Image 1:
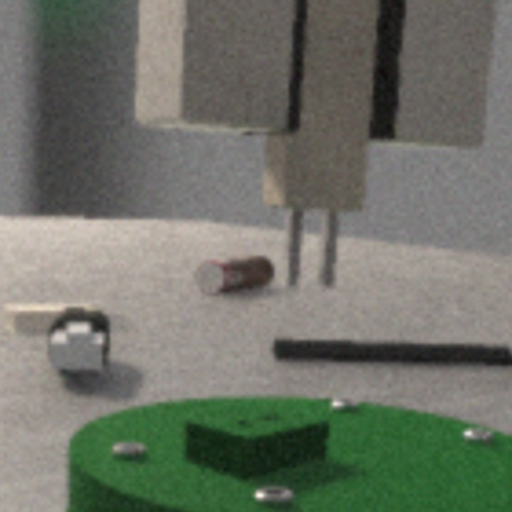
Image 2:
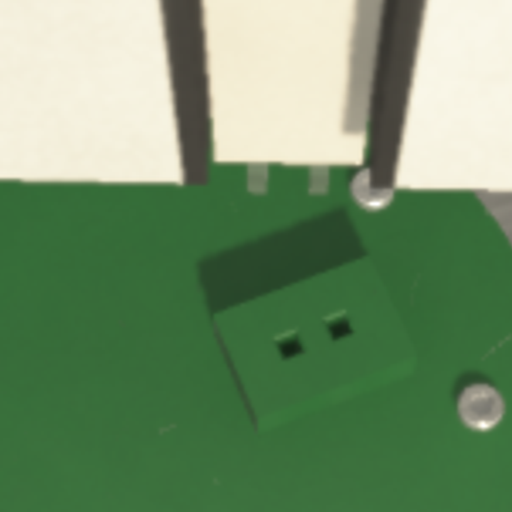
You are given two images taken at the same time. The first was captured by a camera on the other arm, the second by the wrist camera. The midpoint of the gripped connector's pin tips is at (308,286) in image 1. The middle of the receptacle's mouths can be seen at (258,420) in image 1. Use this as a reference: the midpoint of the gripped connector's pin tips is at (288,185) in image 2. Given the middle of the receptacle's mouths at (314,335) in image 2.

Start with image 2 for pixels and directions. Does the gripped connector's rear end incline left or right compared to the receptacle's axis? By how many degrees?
0°

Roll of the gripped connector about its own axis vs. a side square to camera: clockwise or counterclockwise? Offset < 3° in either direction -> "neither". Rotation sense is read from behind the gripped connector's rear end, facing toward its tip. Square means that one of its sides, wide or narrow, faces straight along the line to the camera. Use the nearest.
neither

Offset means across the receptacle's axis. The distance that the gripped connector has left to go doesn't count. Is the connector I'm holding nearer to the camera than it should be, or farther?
It's farther than it should be.

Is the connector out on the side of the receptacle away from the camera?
Yes

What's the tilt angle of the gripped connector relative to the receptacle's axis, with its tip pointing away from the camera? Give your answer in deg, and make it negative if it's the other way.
0

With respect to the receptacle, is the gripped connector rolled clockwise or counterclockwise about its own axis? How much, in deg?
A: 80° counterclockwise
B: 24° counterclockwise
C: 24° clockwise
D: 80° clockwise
C

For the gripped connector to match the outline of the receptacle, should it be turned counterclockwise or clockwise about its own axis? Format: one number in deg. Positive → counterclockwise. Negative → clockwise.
24

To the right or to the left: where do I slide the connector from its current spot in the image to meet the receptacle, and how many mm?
To the right, 3.0 mm

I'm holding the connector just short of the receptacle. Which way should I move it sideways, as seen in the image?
Right.
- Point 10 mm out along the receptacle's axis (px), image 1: (263,346)
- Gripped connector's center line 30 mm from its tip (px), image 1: (323,41)
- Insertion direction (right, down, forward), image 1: [-0.06, 0.98, 0.17]
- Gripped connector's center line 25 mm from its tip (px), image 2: (292,20)
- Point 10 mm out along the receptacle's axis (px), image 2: (317,295)
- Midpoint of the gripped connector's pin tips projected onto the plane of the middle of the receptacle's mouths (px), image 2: (286,273)
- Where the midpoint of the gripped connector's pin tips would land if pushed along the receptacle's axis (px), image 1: (298,430)

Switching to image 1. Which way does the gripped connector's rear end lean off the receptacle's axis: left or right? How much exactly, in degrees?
0°

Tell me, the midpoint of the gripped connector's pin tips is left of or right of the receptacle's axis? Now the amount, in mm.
Right, 5.3 mm

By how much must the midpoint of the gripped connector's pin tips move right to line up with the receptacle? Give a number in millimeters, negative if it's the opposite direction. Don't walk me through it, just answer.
-5.3
